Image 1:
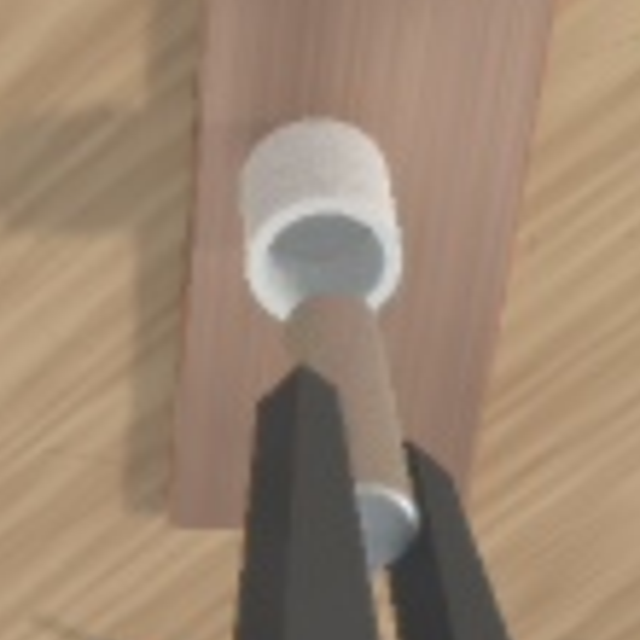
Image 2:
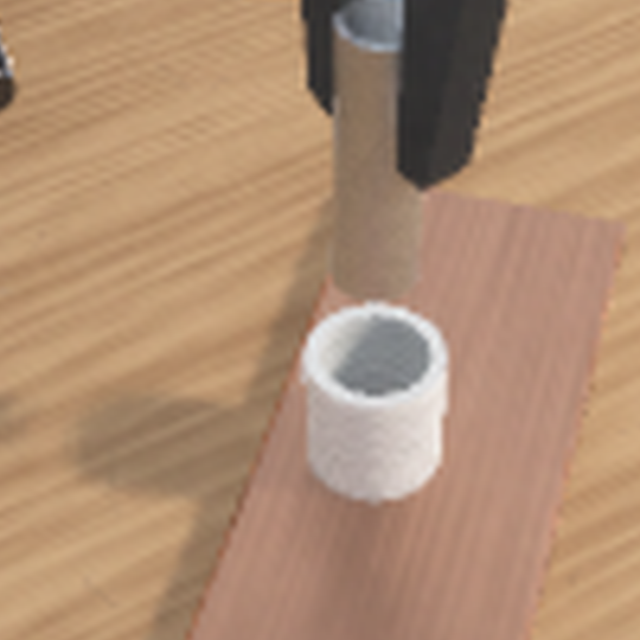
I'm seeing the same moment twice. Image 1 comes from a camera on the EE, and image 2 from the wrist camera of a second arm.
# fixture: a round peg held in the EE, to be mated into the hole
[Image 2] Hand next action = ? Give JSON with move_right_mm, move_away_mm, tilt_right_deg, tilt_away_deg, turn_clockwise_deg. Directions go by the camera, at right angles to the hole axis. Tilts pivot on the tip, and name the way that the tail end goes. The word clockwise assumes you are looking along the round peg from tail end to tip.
{"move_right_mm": 0.3, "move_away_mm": -0.3, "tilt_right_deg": -1, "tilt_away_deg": -2, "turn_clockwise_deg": 0}
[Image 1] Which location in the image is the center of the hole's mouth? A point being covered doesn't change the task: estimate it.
x=324, y=264
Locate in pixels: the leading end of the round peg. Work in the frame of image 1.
x=329, y=329
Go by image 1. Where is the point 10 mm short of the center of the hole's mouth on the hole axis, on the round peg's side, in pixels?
x=332, y=320
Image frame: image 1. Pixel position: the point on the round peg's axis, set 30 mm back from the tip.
x=360, y=516
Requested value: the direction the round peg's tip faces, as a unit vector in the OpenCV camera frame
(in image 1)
[0.00, -0.56, 0.83]
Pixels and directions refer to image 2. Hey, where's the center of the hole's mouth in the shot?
x=375, y=354
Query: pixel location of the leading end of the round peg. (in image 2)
x=374, y=275
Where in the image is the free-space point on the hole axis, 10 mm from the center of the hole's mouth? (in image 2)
x=377, y=289
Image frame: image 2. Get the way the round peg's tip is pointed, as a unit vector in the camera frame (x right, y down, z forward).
[-0.01, 0.70, 0.71]
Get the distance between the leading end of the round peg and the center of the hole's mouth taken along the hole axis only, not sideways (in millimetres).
12 mm
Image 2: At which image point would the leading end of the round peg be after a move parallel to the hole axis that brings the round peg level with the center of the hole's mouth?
x=372, y=352
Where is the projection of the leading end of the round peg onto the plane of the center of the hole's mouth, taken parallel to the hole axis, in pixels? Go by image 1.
x=321, y=262
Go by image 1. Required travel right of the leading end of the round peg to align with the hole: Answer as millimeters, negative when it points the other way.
0
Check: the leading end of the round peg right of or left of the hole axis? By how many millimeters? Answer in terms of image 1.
0 mm
